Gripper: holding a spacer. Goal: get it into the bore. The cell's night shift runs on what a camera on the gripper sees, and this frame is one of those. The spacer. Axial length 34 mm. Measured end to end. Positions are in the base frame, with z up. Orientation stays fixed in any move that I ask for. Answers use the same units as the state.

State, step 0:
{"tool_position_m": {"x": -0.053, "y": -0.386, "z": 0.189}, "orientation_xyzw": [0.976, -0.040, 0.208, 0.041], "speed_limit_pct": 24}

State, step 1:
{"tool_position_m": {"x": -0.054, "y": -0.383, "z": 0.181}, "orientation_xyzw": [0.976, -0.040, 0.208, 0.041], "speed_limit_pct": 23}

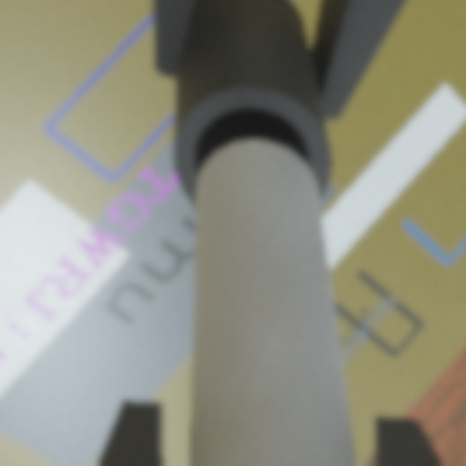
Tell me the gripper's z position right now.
0.181 m
